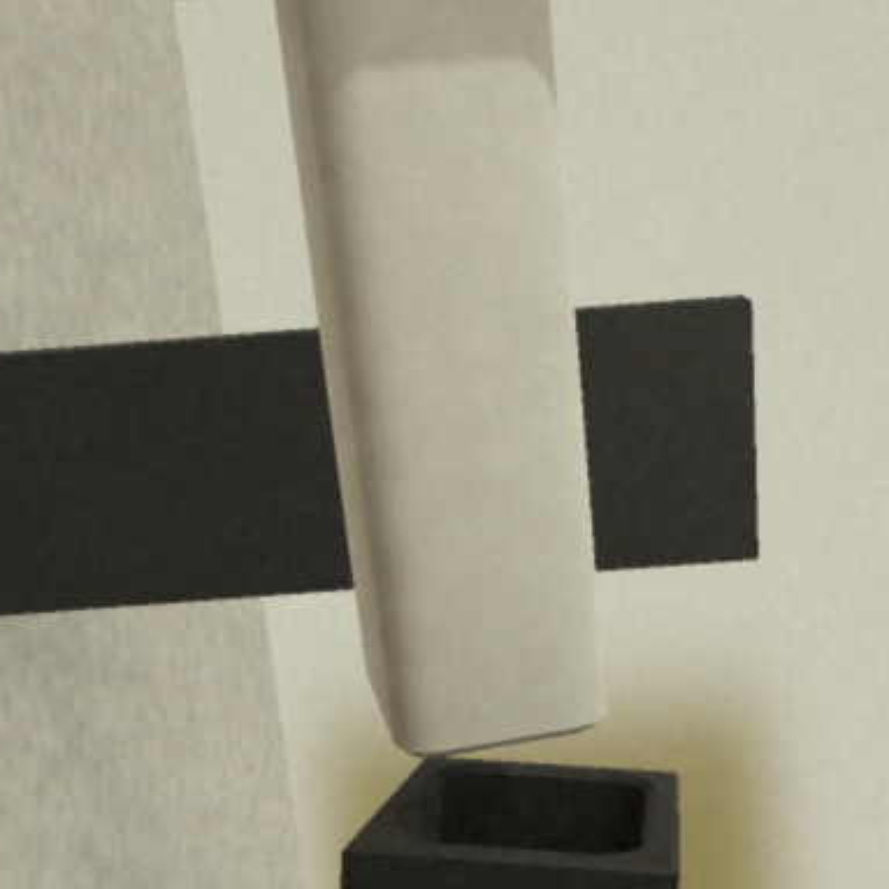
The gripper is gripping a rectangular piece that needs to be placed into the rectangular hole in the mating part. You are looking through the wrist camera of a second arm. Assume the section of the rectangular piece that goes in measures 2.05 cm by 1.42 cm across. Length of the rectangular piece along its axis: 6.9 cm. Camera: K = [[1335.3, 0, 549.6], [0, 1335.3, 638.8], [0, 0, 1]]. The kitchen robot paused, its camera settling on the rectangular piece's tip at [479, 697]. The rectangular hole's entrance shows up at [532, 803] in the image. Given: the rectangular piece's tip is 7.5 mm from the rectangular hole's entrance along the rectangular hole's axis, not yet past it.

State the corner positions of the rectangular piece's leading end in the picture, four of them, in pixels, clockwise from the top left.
[372, 671], [535, 645], [604, 728], [409, 763]
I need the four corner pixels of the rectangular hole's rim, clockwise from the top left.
[448, 762], [648, 775], [640, 854], [388, 837]
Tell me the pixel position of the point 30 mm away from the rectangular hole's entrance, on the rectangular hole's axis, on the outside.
[551, 377]
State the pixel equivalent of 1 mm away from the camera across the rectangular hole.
3.5
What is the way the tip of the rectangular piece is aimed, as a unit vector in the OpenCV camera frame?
[0.09, 0.95, 0.31]
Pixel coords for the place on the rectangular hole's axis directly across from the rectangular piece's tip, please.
[537, 700]
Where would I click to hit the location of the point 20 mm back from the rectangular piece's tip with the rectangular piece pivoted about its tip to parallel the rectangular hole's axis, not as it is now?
[490, 411]
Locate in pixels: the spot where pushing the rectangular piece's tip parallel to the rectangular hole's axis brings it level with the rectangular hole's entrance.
[475, 800]
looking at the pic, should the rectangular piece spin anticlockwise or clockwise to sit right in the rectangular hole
clockwise
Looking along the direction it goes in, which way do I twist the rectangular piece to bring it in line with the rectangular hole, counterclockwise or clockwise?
Twist it 19° clockwise.
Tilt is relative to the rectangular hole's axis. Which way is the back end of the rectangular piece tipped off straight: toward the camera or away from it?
The back end is tipped toward the camera.
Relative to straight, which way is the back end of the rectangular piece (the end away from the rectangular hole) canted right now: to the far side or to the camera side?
Camera side
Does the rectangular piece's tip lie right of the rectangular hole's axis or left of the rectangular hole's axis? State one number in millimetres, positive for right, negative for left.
-4.1
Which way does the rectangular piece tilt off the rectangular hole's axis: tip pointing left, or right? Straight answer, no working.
right
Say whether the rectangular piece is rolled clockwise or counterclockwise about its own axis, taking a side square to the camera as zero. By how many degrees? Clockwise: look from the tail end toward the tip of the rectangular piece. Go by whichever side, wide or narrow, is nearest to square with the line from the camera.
counterclockwise, 9 deg
